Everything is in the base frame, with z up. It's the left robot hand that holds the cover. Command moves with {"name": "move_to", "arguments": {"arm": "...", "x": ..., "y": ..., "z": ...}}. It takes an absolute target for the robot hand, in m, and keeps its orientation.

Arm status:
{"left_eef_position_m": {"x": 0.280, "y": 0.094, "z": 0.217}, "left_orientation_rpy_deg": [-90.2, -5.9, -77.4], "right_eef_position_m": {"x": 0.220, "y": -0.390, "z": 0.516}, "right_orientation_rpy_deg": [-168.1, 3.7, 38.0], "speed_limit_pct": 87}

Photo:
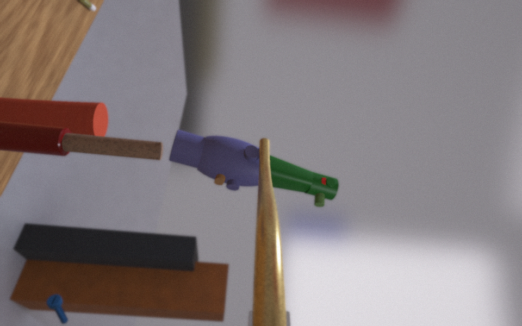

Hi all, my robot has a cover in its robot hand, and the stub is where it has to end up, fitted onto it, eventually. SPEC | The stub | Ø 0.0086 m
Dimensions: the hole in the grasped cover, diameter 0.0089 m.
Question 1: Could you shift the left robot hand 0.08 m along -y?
{"name": "move_to", "arguments": {"arm": "left", "x": 0.280, "y": 0.014, "z": 0.217}}
